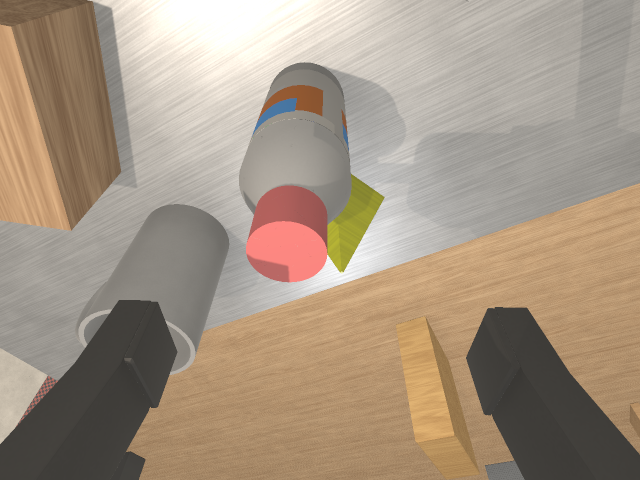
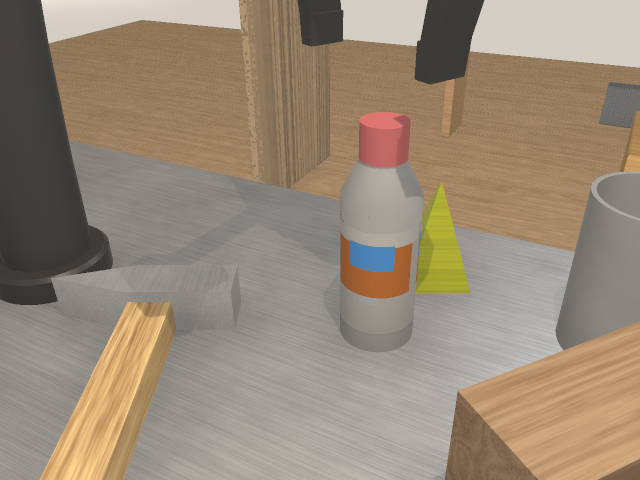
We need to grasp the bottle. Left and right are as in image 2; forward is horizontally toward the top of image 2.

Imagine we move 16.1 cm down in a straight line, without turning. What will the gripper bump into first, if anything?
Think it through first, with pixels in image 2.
Path of the gripper's tip: (374, 58) to (366, 300)
Height above the table: 17.6 cm to 1.5 cm
After 12.7 cm, the body of the gripper hits the bottle at (405, 127).
Answer: The bottle
